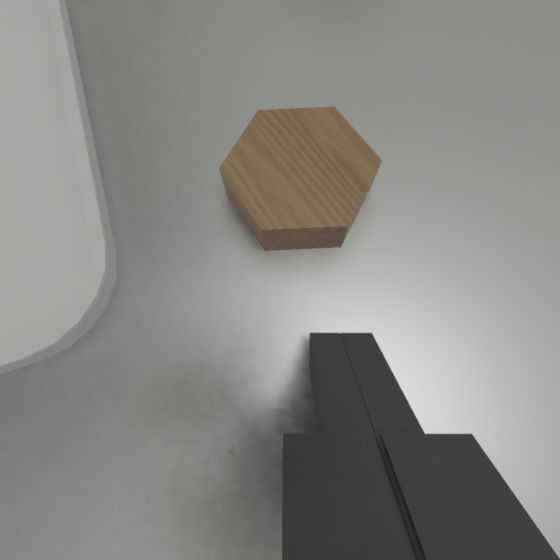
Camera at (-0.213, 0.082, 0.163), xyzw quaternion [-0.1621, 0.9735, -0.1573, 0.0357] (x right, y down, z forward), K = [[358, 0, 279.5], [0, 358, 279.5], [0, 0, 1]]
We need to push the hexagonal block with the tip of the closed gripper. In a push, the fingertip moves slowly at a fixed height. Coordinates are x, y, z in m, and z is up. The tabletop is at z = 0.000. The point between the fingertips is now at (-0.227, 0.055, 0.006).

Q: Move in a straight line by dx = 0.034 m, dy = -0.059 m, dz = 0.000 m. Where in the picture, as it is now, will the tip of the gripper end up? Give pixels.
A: (305, 212)

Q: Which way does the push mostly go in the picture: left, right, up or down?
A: up

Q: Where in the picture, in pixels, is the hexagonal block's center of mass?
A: (299, 178)

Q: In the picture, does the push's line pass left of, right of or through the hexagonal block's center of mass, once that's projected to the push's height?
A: Through it

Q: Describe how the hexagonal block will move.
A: It slides along with almost no turn.
